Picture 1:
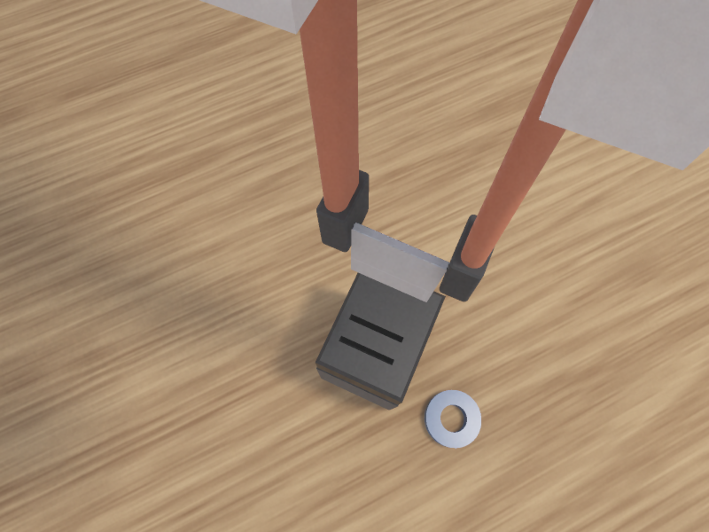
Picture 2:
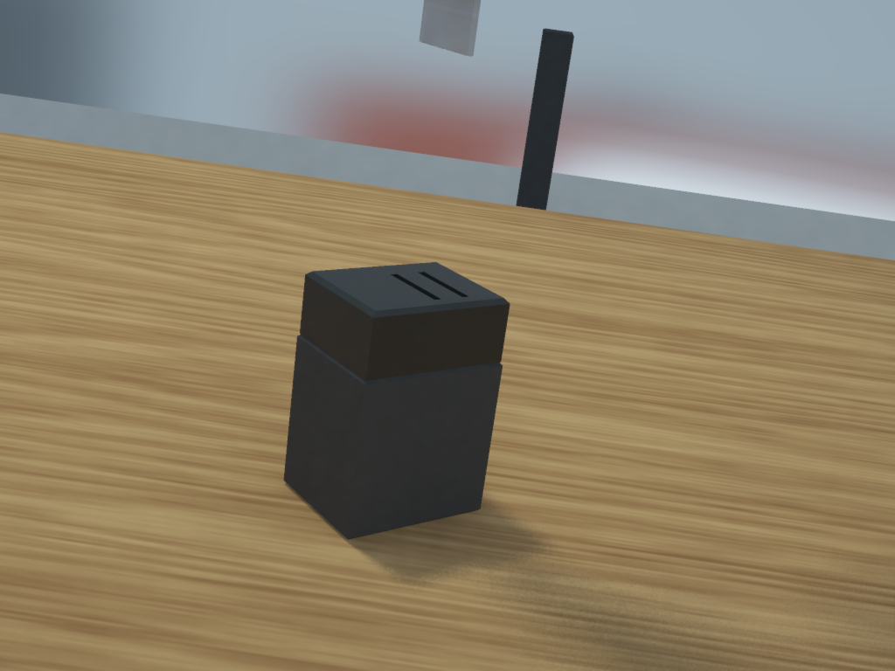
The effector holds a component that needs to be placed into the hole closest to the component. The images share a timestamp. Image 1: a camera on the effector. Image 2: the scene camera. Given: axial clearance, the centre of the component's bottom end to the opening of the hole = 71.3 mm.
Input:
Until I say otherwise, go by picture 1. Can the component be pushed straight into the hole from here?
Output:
Yes. It's lined up and straight, so slide it straight in.
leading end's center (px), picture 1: (389, 282)
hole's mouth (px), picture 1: (376, 328)
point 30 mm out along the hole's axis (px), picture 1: (380, 313)
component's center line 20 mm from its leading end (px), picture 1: (395, 261)
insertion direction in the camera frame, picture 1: [-0.03, 0.31, 0.95]
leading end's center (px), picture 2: (445, 48)
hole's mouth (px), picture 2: (415, 286)
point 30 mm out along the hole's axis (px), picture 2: (427, 190)
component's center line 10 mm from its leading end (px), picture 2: (450, 12)
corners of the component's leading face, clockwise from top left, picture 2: (419, 41), (424, 42), (473, 56), (467, 56)
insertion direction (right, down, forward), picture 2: [-0.13, 0.93, 0.33]
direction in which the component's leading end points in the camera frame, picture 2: [-0.13, 0.93, 0.33]
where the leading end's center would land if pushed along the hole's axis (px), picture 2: (415, 286)
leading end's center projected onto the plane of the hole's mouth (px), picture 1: (376, 328)

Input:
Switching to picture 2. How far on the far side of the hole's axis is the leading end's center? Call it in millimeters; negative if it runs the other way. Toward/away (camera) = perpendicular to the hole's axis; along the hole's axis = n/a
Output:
0.0
